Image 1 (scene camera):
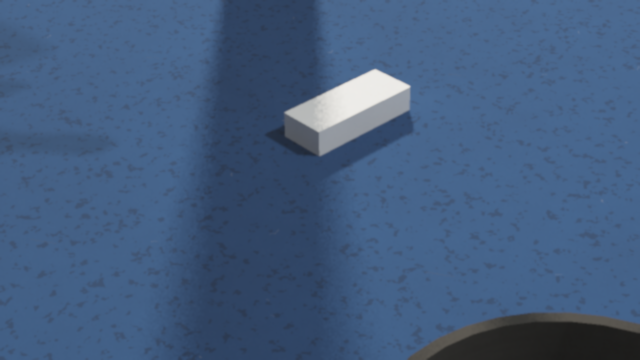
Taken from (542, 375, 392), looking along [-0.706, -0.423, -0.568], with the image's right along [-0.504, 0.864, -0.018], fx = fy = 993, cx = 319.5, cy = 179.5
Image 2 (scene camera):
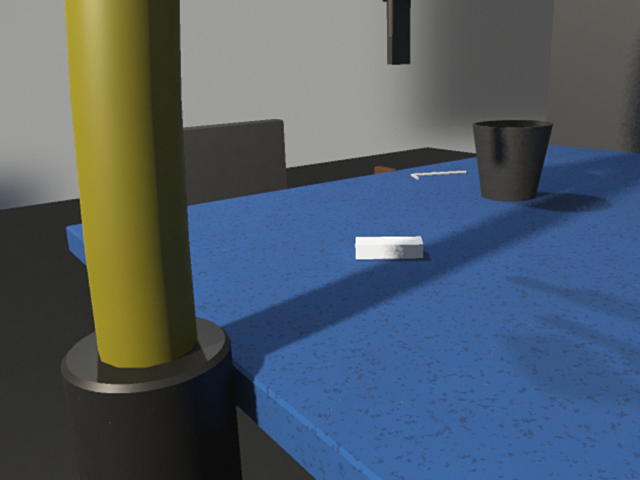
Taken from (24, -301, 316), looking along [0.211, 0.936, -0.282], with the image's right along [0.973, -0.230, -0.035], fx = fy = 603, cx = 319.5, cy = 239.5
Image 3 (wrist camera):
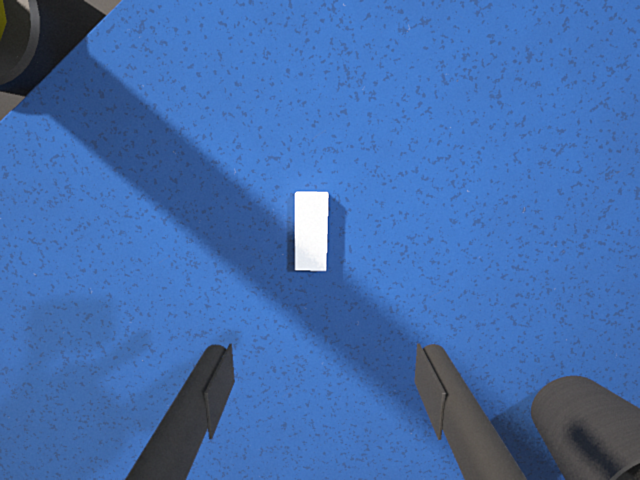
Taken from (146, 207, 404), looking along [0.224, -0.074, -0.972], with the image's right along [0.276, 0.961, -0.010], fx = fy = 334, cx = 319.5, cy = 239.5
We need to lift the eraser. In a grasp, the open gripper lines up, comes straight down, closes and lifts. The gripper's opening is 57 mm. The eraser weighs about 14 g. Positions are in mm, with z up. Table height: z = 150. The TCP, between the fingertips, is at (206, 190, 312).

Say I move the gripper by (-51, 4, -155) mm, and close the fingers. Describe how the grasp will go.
The fingers miss it, and close on air.

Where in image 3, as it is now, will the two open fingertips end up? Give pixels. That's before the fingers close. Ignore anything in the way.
(270, 175) and (349, 174)

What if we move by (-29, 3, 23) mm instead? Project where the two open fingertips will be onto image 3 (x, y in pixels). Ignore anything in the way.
(179, 311) and (429, 311)

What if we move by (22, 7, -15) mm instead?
(280, 384) and (435, 384)
